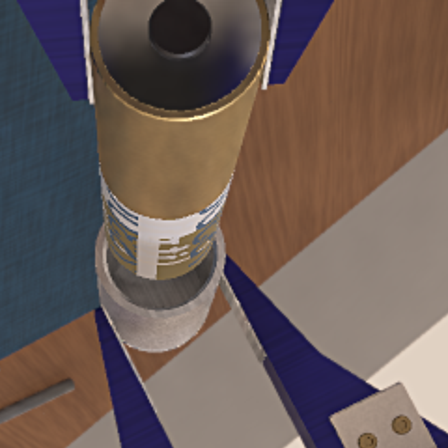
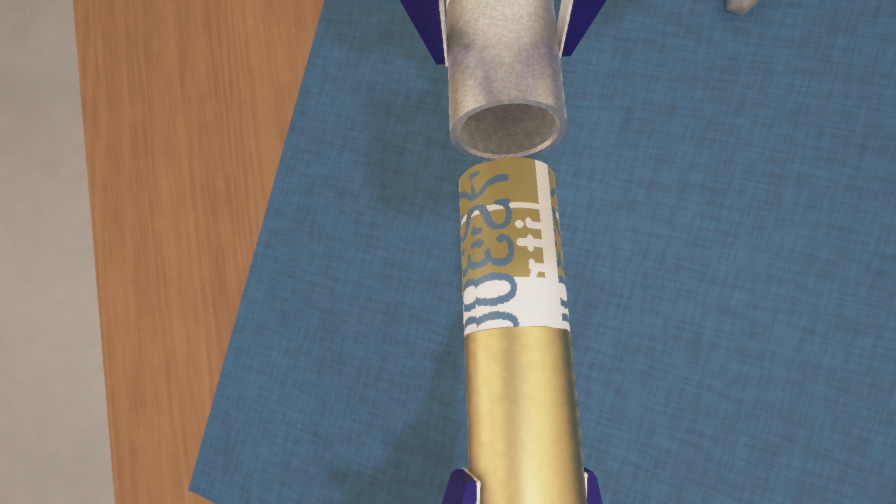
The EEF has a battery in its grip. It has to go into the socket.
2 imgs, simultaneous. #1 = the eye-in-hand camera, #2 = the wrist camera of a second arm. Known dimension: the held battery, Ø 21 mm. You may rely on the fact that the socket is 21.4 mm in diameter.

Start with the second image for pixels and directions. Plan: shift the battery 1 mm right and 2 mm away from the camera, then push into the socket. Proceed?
Not yet. That move goes the wrong way. Shift the battery 1 mm right and 2 mm towards the camera. Then push it straight in.
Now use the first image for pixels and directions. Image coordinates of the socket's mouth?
[159, 253]
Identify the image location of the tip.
[160, 225]
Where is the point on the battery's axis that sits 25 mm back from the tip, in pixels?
[165, 176]
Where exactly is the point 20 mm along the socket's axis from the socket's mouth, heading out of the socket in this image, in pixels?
[163, 221]
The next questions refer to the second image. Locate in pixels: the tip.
[506, 179]
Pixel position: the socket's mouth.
[508, 133]
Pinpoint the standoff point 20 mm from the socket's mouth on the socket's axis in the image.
[513, 216]
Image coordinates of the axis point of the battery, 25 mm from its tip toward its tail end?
[513, 288]
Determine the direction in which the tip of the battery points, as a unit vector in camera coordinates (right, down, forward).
[-0.02, -0.95, 0.31]
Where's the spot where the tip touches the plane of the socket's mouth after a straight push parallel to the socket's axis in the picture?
[503, 139]
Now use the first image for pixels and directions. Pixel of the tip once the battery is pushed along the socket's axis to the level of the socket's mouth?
[158, 241]
